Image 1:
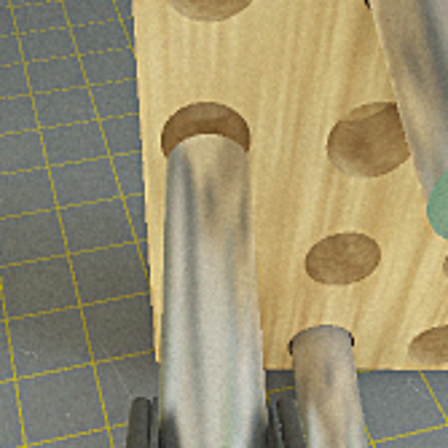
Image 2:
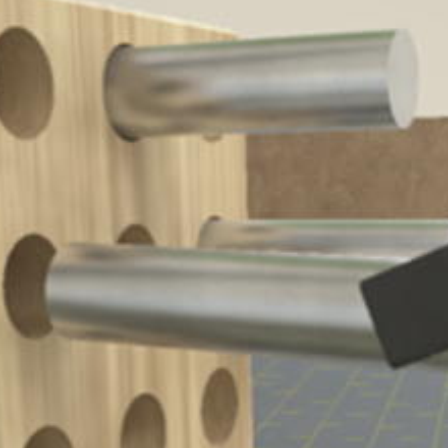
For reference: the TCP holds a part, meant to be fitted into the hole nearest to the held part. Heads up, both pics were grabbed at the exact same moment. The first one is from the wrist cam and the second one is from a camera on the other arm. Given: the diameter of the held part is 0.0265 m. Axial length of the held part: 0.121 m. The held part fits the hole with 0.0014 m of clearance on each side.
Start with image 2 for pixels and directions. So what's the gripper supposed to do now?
It's lined up and straight, so slide it straight in.
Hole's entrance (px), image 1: [205, 142]
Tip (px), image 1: [207, 169]
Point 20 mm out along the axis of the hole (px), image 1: [206, 183]
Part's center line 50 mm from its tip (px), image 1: [210, 292]
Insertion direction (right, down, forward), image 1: [0.00, -0.82, 0.57]
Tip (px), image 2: [73, 291]
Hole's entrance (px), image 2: [35, 287]
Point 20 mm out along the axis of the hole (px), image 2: [96, 288]
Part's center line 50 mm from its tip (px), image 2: [238, 302]
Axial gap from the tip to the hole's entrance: 12.3 mm
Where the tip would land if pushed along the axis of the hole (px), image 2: [36, 290]
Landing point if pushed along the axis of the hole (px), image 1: [207, 144]
